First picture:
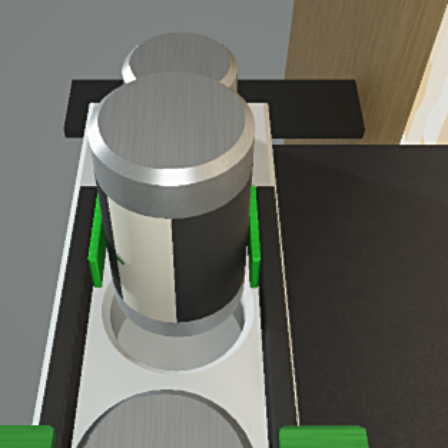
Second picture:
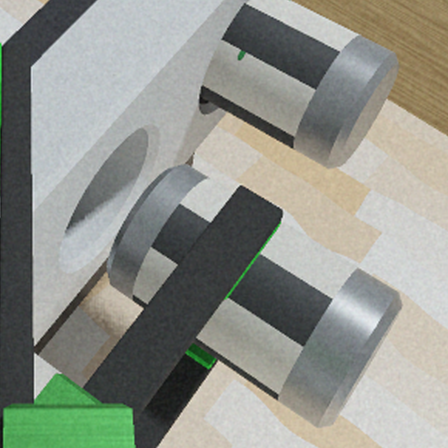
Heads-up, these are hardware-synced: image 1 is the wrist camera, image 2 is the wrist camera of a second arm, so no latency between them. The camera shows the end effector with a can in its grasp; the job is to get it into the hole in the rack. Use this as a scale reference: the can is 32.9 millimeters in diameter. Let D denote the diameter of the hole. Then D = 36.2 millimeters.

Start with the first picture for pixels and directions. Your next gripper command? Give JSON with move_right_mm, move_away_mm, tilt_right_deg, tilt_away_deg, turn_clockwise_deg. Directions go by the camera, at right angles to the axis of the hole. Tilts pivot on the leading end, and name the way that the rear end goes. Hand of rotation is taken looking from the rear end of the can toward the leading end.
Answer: {"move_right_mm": -0.6, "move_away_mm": 0.0, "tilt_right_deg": 0, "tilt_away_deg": 0, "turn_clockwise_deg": 0}
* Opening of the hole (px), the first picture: [178, 304]
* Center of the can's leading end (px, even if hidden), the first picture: [179, 284]
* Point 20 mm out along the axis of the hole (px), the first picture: [175, 258]
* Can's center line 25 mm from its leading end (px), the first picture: [176, 220]
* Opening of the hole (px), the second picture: [111, 199]
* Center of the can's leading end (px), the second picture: [143, 221]
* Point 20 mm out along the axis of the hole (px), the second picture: [183, 245]
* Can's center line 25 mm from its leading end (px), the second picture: [237, 281]
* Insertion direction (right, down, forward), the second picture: [-0.78, -0.46, 0.43]
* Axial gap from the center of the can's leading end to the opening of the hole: 9.1 mm
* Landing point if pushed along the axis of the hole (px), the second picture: [111, 200]
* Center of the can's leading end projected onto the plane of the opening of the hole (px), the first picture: [180, 304]
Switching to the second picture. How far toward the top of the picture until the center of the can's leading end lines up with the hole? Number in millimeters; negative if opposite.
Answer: +0.2
